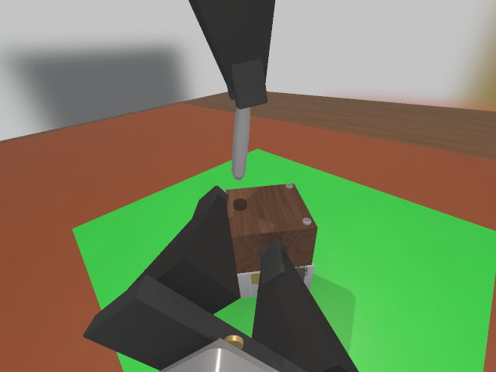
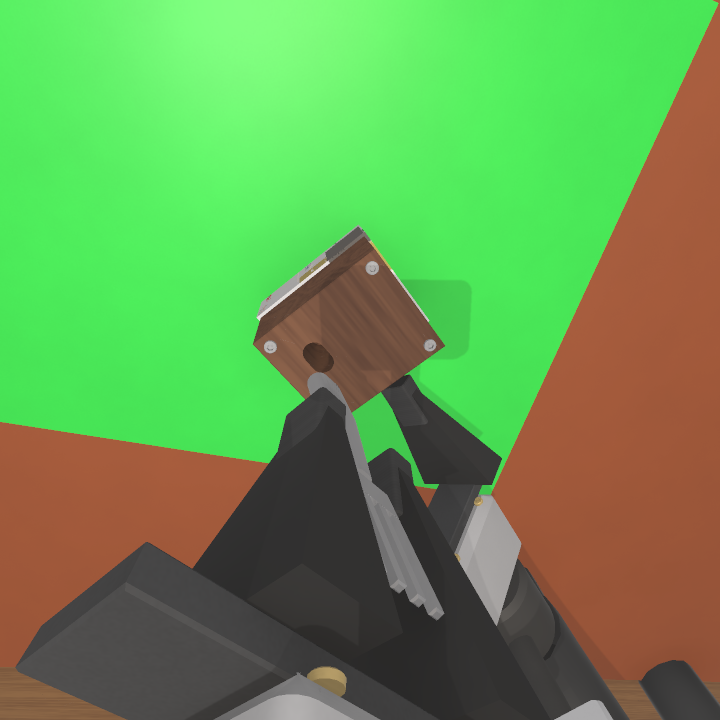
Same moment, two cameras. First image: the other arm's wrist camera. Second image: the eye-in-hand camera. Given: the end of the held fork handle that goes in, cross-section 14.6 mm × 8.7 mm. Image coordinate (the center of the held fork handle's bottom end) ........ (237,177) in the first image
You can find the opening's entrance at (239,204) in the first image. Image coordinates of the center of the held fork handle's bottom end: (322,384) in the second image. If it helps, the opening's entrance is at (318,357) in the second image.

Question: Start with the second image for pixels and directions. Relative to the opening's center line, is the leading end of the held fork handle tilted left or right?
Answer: left

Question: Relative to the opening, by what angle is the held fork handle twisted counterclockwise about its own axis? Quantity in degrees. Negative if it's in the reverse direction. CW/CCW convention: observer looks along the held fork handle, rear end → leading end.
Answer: +6

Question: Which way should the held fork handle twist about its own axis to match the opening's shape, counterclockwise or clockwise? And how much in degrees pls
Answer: clockwise, 6°

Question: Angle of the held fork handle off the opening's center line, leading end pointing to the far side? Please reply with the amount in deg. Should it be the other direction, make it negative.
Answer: +6

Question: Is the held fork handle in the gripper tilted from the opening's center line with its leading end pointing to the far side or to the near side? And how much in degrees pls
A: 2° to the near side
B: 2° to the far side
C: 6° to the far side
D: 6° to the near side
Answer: C

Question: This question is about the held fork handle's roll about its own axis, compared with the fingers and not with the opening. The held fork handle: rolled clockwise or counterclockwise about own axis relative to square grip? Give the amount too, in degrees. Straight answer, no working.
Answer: 0°

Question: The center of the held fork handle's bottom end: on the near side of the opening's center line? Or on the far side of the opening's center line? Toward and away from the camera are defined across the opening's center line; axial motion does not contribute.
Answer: far side

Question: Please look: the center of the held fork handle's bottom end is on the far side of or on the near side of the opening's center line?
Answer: far side
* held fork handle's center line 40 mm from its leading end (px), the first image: (242,119)
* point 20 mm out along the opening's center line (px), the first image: (237,182)
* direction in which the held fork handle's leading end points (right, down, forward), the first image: [-0.10, 0.86, 0.51]
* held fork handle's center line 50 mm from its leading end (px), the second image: (345,441)
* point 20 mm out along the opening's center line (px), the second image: (319,376)
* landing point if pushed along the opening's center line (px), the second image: (320,359)
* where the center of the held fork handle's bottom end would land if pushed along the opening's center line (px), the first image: (240,205)
